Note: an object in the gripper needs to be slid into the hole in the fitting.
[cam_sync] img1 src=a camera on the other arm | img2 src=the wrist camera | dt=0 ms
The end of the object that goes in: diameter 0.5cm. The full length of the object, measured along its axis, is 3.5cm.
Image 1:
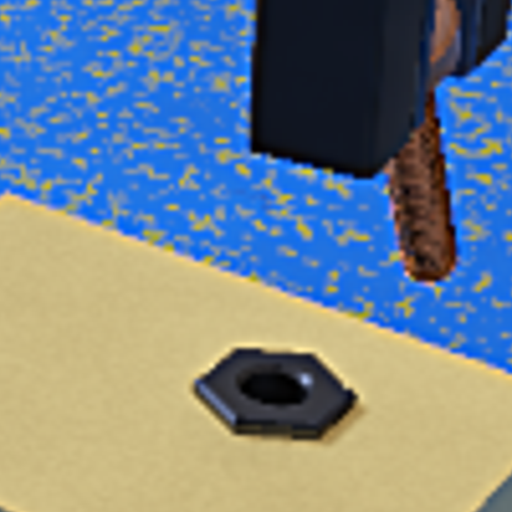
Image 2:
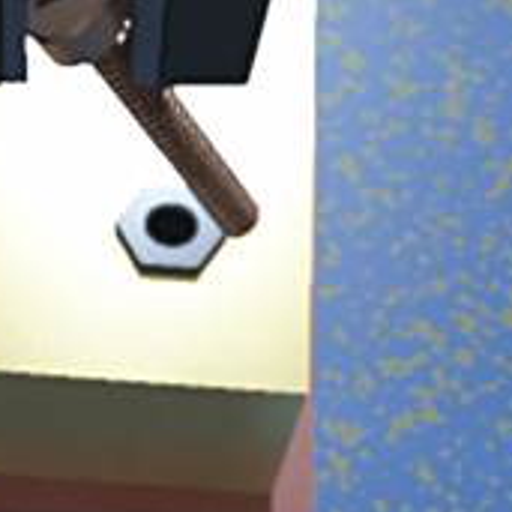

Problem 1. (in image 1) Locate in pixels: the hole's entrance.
(275, 384)
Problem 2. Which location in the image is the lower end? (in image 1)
(429, 259)
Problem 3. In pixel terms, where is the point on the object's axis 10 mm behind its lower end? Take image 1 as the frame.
(420, 198)
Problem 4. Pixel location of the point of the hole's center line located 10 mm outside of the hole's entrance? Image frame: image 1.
(285, 284)
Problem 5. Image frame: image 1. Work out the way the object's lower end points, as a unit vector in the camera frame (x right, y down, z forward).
[0.21, 0.56, 0.80]
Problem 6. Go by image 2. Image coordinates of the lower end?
(243, 221)
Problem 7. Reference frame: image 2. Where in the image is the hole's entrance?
(171, 224)
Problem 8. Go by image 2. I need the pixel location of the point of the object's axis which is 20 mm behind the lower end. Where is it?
(152, 104)
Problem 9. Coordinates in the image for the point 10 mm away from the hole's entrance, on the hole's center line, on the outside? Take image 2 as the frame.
(179, 163)
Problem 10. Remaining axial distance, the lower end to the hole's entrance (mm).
12.8 mm
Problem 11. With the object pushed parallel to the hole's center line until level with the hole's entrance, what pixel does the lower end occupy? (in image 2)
(227, 296)
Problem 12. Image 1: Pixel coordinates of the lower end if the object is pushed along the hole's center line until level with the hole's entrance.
(412, 388)
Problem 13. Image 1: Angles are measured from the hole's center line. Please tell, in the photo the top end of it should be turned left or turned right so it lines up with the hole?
right
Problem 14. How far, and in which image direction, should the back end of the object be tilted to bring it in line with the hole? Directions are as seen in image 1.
9° to the right
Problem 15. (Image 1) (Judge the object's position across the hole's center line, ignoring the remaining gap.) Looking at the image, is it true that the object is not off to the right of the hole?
No
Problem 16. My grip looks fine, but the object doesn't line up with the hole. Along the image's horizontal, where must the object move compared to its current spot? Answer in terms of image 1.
To the left of it.
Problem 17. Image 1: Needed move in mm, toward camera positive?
2.5 mm
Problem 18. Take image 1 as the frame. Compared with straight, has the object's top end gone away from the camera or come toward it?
Toward
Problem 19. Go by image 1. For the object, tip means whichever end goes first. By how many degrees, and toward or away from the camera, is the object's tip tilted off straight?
33 degrees, away from the camera.
